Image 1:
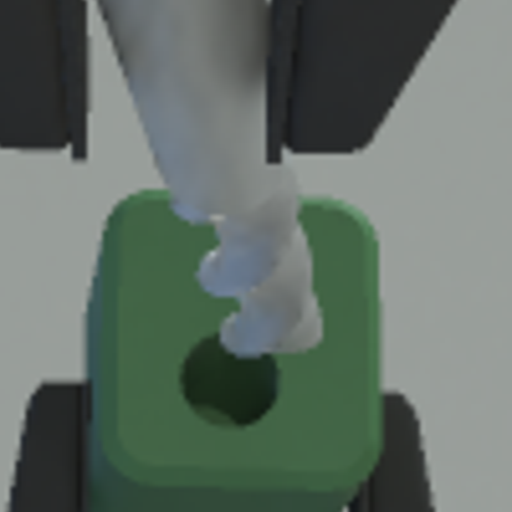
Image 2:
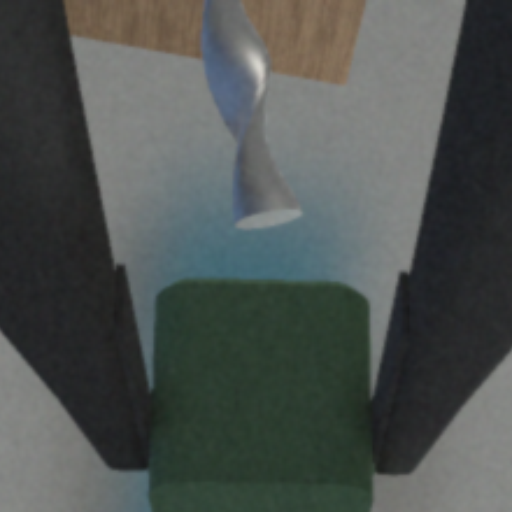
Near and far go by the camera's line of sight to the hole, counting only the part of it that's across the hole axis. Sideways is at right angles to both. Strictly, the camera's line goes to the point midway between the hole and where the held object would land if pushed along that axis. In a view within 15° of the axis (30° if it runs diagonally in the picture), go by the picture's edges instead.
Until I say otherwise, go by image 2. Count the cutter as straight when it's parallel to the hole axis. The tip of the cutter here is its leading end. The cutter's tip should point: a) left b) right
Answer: a
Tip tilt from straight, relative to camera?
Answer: 5.5° away from the camera.
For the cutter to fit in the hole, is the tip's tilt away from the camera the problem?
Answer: Yes
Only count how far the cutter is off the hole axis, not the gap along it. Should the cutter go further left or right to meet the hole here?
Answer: left
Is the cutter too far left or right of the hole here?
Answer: right
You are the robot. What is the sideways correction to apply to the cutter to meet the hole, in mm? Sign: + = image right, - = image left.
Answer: -1.7 mm
